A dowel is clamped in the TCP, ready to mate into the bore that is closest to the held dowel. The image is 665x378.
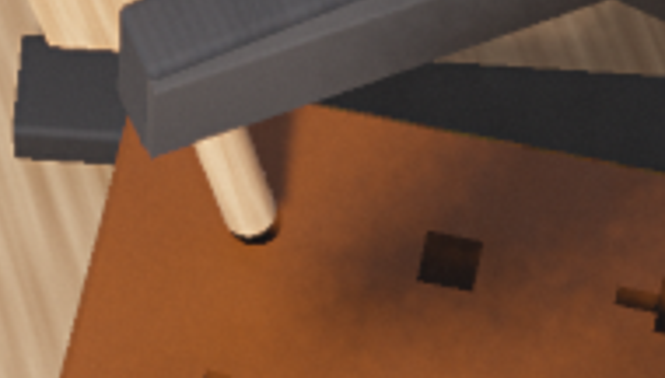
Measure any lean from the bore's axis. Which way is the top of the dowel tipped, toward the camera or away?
away
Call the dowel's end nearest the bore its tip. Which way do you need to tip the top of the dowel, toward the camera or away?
toward
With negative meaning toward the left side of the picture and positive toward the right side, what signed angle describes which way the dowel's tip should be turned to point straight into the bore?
-13.6°
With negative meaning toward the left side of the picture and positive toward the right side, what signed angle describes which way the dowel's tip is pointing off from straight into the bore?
+13.6°
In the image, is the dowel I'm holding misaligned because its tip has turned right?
Yes
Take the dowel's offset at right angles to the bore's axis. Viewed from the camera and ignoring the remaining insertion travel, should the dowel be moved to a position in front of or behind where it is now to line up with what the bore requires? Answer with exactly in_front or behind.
behind
